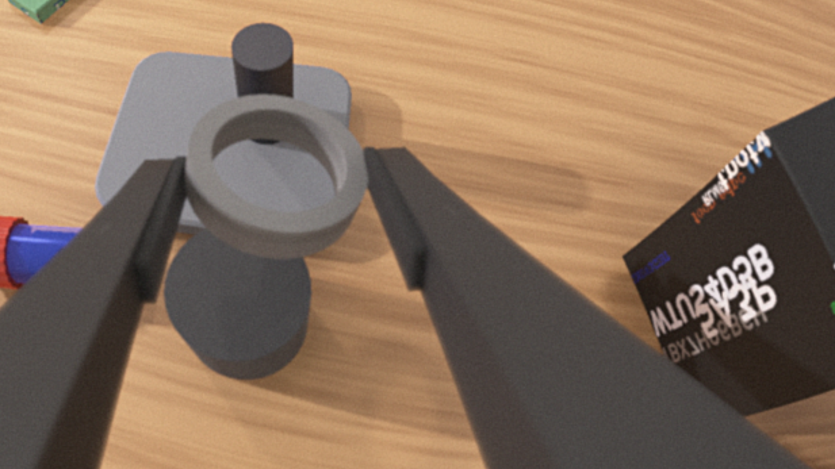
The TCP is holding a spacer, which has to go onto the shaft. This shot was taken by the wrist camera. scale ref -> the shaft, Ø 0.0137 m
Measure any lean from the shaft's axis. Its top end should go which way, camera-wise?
Toward the camera.

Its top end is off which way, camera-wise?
Away from the camera.

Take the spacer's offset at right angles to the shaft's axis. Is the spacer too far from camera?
No

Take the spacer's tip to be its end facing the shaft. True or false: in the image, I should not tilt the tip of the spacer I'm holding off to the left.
True
